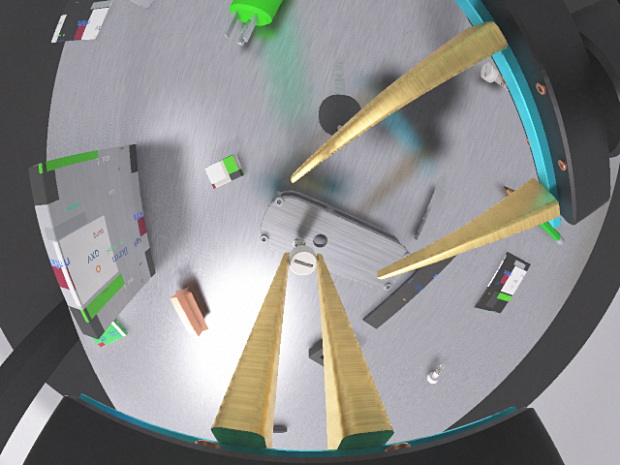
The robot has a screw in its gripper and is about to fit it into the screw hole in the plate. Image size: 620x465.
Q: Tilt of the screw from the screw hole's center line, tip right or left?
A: Left
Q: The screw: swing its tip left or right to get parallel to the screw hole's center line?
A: Right
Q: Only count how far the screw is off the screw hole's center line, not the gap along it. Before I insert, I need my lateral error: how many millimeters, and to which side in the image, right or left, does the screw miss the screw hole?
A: 13 mm, left
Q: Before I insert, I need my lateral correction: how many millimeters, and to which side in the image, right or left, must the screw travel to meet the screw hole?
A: 13 mm, right
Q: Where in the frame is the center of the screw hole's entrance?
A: (320, 240)
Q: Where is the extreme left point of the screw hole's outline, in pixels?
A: (313, 241)
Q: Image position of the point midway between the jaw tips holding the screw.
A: (302, 256)
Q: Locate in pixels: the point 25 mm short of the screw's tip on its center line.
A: (303, 261)
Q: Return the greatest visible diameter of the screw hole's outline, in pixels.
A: 15 px
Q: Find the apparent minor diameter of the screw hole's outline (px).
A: 13 px
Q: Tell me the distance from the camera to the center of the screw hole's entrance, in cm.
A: 15.7 cm
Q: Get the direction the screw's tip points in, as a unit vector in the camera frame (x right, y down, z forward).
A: [-0.09, -0.37, 0.92]
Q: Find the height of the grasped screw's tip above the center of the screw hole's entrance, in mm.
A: 4 mm
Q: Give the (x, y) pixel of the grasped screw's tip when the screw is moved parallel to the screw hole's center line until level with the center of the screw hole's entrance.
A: (299, 240)
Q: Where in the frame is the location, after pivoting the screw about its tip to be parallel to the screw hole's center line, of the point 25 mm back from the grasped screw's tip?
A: (298, 262)
